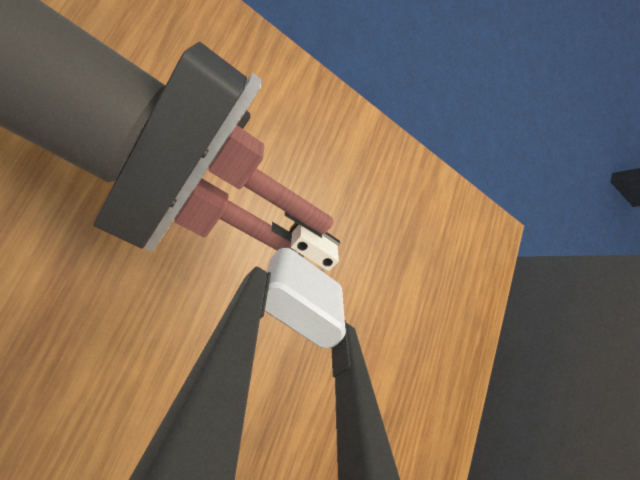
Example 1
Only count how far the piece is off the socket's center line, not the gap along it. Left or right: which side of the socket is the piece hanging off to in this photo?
left
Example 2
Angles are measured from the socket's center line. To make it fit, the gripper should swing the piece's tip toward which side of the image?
Left
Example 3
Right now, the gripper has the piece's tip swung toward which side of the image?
Right
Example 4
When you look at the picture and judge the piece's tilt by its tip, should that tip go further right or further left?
The tip should go further left.
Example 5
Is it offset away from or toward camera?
Toward
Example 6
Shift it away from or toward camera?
Away
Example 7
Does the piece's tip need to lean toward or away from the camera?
It needs to lean toward the camera.
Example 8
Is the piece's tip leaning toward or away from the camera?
It's leaning away from the camera.
